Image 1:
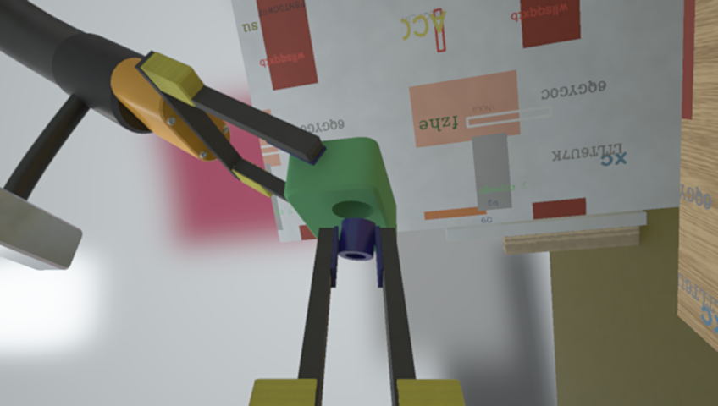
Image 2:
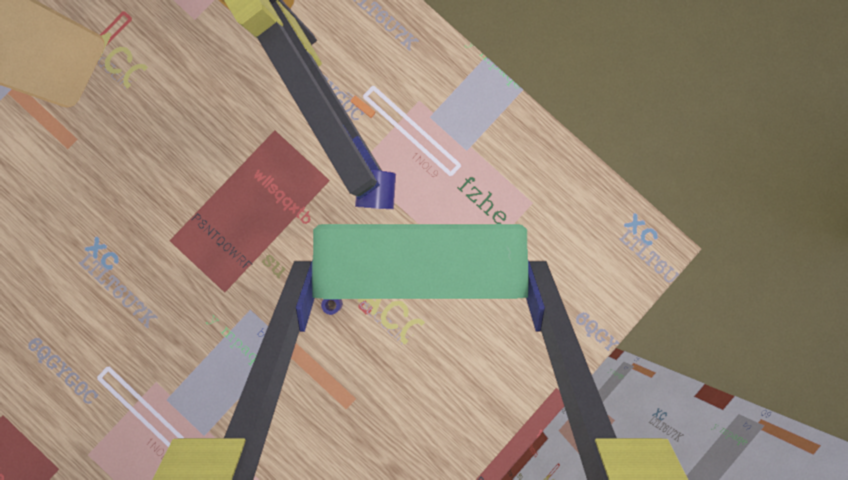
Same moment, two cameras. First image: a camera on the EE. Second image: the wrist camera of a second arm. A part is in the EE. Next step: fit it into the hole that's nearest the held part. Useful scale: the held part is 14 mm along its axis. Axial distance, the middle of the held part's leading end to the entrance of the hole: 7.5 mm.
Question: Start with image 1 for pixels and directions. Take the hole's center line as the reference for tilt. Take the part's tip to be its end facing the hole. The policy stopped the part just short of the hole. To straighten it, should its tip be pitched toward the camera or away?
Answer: Its tip should be pitched away from the camera.
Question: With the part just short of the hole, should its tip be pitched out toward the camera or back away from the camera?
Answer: Back away from the camera
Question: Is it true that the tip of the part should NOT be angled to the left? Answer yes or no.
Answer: no
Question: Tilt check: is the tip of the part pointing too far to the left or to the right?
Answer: right
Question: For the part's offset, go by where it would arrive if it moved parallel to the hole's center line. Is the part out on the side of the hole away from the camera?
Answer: No
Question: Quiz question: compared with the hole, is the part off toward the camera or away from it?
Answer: Toward it
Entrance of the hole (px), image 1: [352, 210]
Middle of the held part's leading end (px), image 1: [358, 224]
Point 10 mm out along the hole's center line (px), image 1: [351, 231]
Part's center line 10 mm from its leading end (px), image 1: [356, 246]
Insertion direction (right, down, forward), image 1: [0.04, -0.88, 0.47]
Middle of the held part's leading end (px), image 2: [374, 208]
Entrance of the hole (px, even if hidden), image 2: [377, 227]
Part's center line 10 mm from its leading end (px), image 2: [376, 182]
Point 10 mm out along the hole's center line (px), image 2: [377, 200]
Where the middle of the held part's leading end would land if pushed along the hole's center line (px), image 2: [374, 227]
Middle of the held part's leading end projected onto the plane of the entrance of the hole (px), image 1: [359, 208]
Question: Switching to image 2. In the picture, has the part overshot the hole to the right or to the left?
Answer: It has overshot to the left.
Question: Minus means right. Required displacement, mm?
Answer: -1.2 mm
